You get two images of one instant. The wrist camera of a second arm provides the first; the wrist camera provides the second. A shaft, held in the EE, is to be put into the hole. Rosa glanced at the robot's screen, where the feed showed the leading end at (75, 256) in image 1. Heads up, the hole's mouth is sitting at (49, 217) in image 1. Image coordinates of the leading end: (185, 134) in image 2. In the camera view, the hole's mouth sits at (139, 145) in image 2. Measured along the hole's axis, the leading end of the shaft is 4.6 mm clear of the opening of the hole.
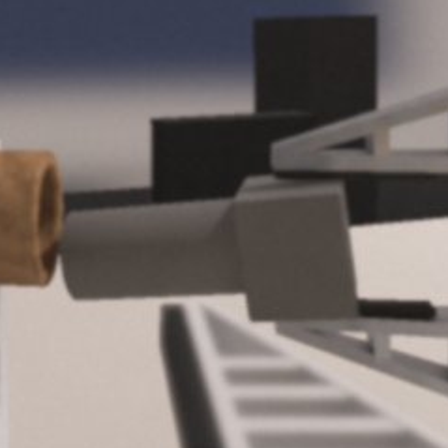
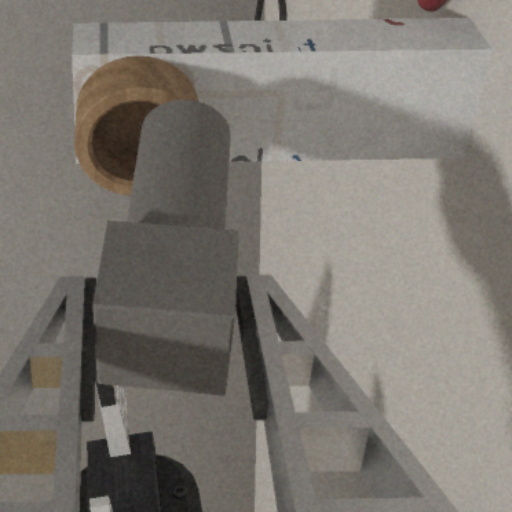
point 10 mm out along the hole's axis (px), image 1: (94, 218)
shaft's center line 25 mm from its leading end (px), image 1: (183, 249)
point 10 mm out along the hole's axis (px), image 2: (140, 170)
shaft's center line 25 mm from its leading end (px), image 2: (176, 216)
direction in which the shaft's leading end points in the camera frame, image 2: [0.12, -0.72, 0.69]
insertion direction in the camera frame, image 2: [-0.01, -0.60, 0.80]
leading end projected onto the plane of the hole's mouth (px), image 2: (184, 123)
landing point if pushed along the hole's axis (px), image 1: (55, 255)

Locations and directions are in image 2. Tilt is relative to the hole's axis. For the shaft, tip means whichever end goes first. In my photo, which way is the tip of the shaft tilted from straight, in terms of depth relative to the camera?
Toward the camera

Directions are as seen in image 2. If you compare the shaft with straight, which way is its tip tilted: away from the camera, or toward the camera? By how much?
Toward the camera, 8 degrees

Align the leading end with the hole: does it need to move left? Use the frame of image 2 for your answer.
yes

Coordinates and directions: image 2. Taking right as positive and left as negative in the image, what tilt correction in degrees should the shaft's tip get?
-9°

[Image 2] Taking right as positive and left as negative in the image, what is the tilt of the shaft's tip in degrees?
9°

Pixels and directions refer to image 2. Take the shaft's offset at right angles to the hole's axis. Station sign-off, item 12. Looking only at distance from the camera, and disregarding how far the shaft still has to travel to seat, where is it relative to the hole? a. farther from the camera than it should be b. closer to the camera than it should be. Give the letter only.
b

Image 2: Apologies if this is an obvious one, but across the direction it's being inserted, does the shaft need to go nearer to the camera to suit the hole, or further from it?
further

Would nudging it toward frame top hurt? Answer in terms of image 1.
No

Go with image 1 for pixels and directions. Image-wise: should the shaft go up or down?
Up
